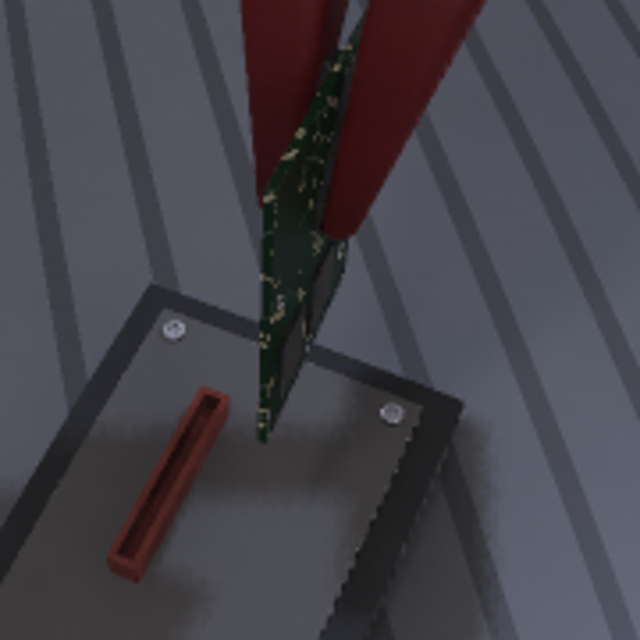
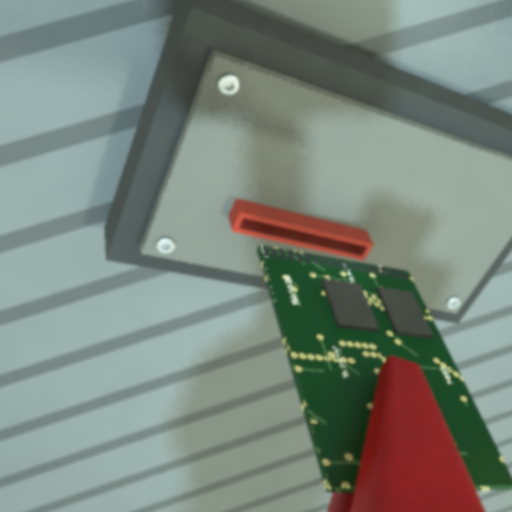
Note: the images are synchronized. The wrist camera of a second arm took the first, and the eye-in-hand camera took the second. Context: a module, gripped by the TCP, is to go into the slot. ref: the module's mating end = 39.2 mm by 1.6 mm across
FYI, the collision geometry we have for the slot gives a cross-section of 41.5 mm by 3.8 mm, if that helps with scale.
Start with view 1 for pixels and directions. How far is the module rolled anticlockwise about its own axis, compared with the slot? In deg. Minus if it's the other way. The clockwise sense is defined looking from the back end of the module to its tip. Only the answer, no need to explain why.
3

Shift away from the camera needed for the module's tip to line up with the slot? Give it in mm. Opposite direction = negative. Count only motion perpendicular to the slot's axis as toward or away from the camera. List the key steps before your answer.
View 1: tip at (303, 354), slot at (169, 473)
View 2: tip at (336, 260), slot at (306, 238)
Let g be the gap along the axis, d the offset away from view 1's camera, and s the offset to the right in view 1
s ≈ 25.8 mm
In view 1 it looks 18.3 mm out along the axis: 0.48 g + 0.87 d - 0.1 s = 18.3
In view 2 it looks 7.3 mm out along the axis: 0.65 g - 0.18 d - 0.74 s = 7.3
Solving: g = 41.0 mm, d = 1.4 mm
So: -1.4

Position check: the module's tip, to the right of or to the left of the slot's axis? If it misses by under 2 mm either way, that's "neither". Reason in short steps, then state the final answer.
Tip at (303, 354), slot at (169, 473)
Gap along the axis ≈ 41.1 mm
Pushed straight in, it lands at (294, 465)
Its miss has a component of 125.2 px to the right
Scale that way ≈ 4.85 px/mm
Offset = 125.2 / 4.85 = 25.8 mm
So: Right
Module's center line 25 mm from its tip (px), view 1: (309, 267)
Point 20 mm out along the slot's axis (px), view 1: (163, 424)
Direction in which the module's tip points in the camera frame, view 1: [-0.04, 0.41, 0.91]
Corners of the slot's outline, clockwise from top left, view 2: (243, 217), (367, 246), (362, 256), (238, 228)
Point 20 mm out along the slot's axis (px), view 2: (322, 281)
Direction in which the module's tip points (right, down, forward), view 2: [-0.30, -0.68, 0.67]
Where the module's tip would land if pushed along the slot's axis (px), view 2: (298, 165)
